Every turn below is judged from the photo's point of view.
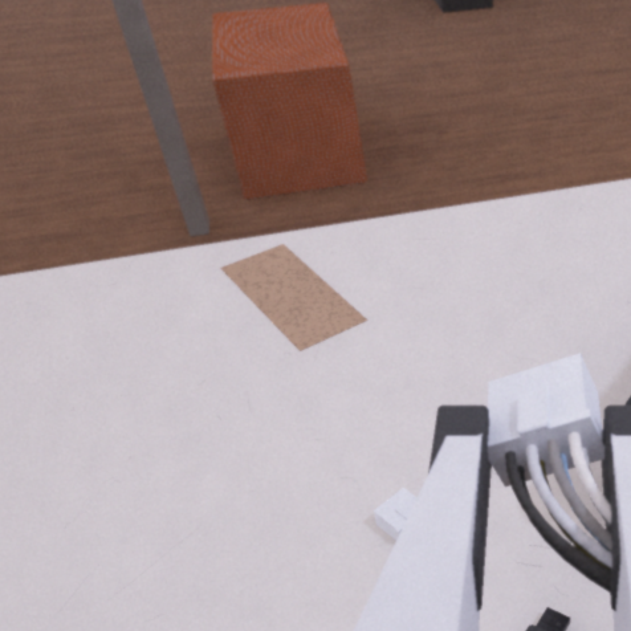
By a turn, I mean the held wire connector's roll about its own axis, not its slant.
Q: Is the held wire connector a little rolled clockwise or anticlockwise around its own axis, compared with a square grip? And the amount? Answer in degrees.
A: Anticlockwise, 20.7°
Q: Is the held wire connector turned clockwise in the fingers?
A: No
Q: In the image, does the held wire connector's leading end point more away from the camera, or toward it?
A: Away
